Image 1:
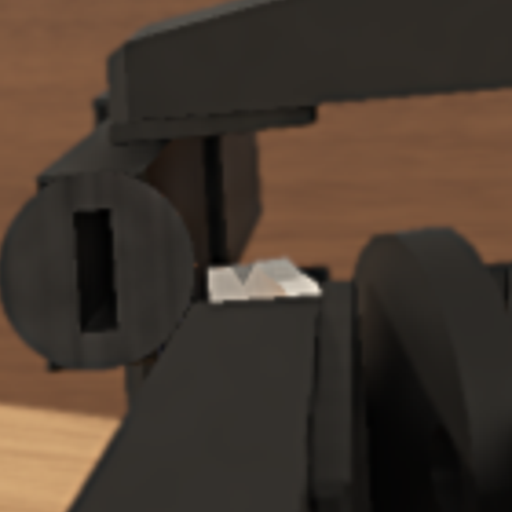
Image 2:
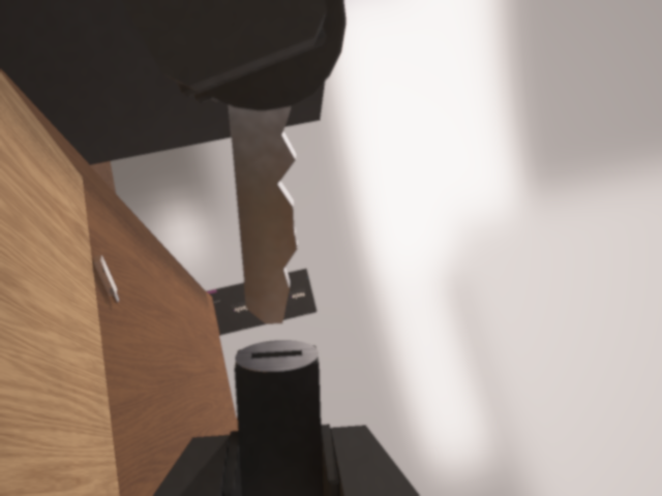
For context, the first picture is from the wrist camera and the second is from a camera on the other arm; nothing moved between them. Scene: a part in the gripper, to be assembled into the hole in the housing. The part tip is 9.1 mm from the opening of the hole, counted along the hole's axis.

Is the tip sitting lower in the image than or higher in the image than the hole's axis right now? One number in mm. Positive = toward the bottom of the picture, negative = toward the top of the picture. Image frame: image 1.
-0.8
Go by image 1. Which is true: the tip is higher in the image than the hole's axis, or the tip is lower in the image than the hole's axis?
higher
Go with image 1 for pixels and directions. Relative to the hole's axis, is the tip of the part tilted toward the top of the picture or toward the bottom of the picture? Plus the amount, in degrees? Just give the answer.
1 degree down
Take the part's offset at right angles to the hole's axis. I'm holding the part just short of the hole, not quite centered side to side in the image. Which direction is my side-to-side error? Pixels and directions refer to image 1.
Rightward.
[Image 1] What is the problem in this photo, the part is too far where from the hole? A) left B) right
B
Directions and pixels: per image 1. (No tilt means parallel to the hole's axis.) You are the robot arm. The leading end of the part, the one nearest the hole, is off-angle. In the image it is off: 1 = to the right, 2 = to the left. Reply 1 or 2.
2
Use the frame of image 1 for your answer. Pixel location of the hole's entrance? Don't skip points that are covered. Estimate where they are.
x=95, y=270
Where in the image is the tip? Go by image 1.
x=223, y=285
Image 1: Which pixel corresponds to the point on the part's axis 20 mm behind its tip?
x=310, y=347
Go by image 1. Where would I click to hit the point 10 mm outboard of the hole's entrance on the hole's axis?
x=69, y=303
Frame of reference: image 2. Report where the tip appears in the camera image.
x=274, y=320
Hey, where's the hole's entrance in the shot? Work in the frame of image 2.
x=276, y=354
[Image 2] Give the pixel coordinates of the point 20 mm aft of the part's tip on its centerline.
x=267, y=192
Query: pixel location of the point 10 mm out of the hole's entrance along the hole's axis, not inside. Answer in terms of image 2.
x=274, y=295
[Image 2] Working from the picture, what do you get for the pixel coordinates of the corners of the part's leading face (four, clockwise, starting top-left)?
x=266, y=316, x=282, y=315, x=282, y=323, x=266, y=324
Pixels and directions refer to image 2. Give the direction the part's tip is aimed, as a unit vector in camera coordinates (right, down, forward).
[-0.01, 0.85, 0.52]
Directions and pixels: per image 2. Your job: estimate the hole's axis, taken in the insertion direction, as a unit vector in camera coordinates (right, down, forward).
[0.03, 0.98, 0.20]
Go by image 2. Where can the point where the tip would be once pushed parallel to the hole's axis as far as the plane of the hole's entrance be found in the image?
x=277, y=379
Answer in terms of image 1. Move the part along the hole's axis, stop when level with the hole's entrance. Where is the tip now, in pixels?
x=237, y=256
